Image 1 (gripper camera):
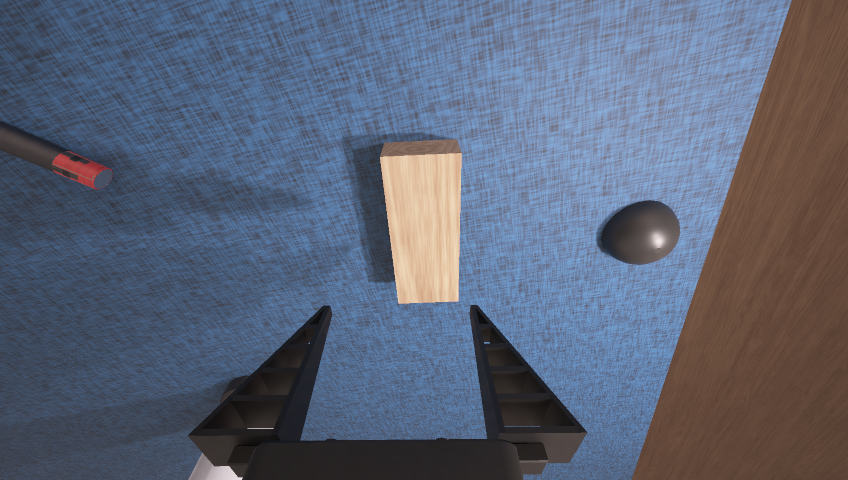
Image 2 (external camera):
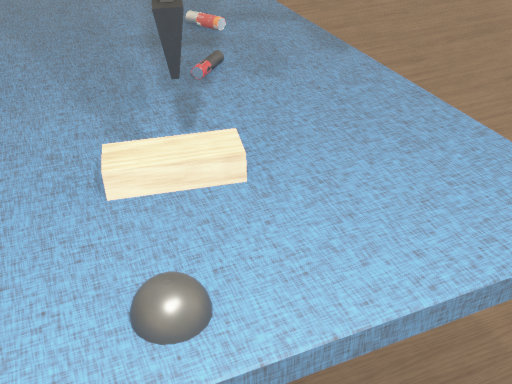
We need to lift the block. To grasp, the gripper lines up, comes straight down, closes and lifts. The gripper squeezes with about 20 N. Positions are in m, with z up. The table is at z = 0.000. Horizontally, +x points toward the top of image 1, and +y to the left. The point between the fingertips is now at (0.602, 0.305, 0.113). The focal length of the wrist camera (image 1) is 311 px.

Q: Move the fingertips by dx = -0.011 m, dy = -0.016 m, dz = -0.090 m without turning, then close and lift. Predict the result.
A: It's held firmly, and lifts cleanly.
